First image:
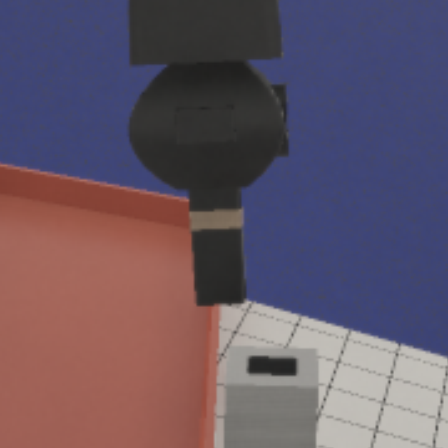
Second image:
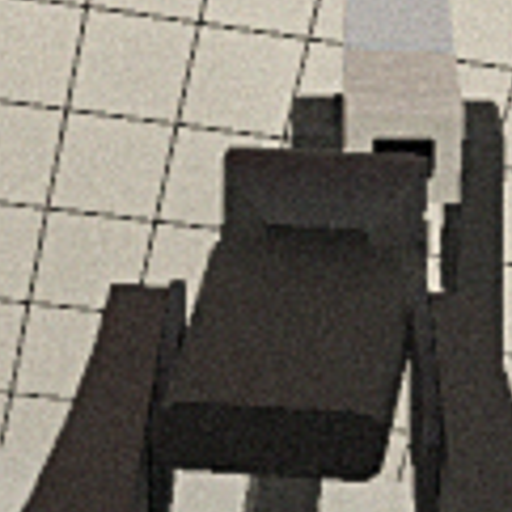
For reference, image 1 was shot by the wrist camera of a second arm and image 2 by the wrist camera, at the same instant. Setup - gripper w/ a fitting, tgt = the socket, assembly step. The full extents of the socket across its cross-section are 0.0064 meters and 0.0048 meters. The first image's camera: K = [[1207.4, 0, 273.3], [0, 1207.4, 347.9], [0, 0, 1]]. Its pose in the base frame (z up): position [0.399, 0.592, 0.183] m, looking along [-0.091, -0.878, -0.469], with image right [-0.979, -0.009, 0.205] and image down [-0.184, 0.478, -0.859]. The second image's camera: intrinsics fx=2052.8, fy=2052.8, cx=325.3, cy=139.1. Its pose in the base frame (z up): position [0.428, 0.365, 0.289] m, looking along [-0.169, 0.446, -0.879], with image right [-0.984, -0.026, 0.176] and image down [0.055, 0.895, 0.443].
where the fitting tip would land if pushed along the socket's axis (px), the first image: (221, 361)
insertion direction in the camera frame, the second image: [0.00, -0.44, 0.90]
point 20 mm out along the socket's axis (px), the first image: (276, 218)
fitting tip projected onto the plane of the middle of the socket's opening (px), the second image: (338, 149)
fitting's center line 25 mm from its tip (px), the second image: (319, 261)
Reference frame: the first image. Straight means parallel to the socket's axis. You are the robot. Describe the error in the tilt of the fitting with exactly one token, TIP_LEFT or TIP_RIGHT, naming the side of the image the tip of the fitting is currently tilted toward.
TIP_RIGHT
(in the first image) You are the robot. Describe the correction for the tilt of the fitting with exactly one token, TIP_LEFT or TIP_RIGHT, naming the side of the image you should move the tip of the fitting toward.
TIP_LEFT
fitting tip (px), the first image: (221, 301)
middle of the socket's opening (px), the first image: (272, 365)
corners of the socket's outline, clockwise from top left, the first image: (247, 355), (297, 357), (297, 376), (246, 374)
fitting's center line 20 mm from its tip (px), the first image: (211, 137)
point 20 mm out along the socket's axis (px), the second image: (410, 257)
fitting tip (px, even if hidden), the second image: (338, 188)
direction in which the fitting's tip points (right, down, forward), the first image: [0.05, 0.96, 0.26]
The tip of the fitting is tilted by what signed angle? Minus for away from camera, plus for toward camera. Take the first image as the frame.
+13.4°
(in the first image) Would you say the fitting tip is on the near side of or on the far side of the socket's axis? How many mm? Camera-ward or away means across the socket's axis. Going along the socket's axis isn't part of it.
1.0 mm to the far side
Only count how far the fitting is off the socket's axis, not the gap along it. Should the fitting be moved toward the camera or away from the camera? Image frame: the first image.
toward the camera
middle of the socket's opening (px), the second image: (403, 158)
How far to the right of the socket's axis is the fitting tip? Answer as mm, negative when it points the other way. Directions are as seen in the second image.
-6.5
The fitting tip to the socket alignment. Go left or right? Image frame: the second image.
right
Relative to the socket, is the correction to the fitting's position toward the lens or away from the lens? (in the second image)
Away from the lens
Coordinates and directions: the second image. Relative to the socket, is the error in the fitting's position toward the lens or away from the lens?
Toward the lens
